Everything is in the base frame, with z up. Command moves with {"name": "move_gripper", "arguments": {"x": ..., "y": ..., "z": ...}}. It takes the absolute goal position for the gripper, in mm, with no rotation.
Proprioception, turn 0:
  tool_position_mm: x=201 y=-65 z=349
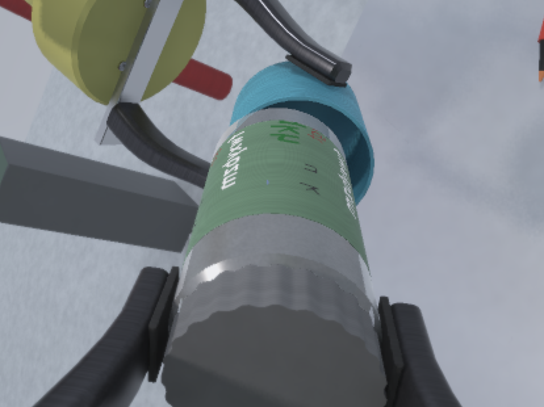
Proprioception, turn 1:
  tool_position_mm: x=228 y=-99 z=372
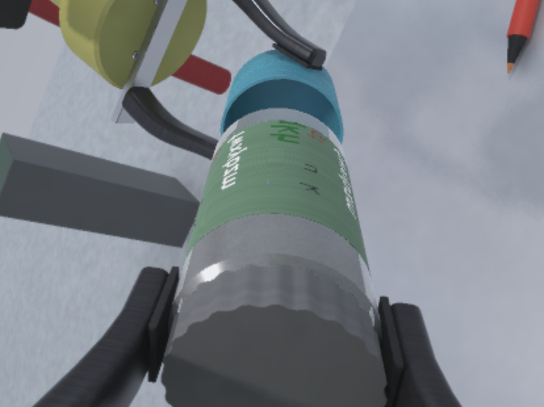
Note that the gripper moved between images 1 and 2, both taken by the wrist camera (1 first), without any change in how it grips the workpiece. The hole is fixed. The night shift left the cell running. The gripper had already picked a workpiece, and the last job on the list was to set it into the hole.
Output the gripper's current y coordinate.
-99 mm

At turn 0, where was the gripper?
x=201 y=-65 z=349
